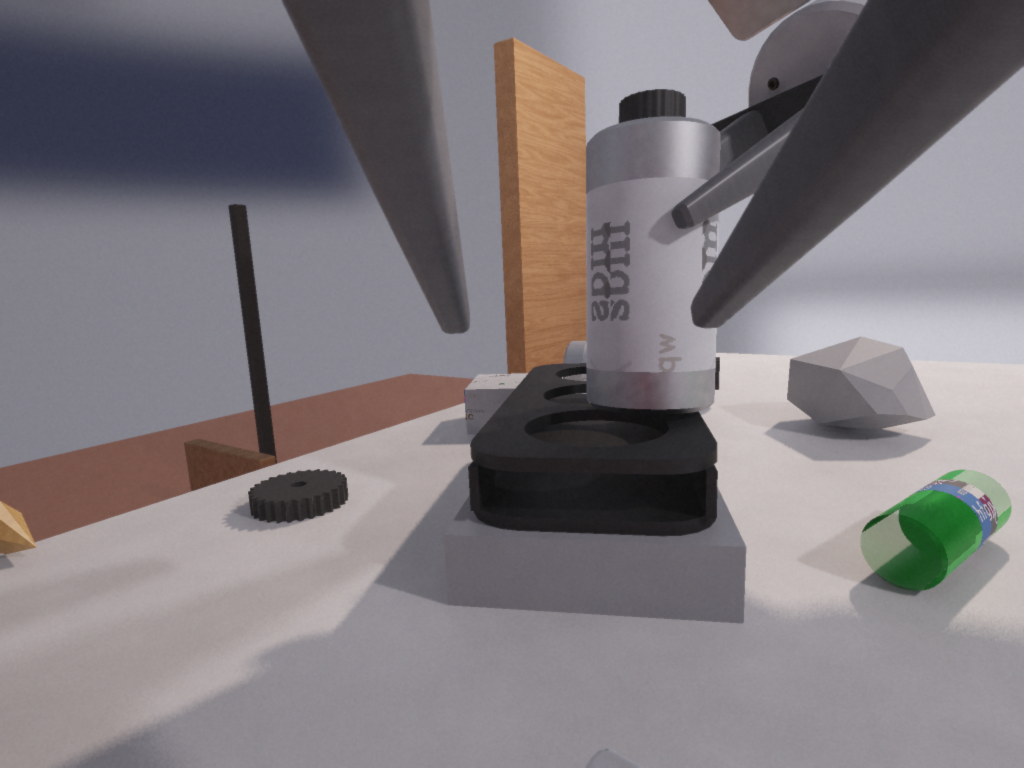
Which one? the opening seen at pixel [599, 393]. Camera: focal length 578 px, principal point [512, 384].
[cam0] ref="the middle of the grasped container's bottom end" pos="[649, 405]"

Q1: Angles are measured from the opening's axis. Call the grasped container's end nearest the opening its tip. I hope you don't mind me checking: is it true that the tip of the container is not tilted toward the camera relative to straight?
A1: No

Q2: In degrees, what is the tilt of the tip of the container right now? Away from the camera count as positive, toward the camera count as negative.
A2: -5°

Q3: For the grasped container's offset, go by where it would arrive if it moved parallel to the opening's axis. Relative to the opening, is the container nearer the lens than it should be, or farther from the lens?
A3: Nearer

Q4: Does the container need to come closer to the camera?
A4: No.

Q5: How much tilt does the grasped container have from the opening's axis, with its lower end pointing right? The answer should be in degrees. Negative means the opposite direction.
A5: -1
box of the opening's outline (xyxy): [542, 383, 657, 406]
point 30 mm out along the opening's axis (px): [598, 323]
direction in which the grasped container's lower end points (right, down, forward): [0.02, 0.99, 0.11]
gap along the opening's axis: 1.8 mm
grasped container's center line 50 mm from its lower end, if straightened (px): [649, 268]
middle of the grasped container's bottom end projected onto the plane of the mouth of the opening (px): [648, 409]
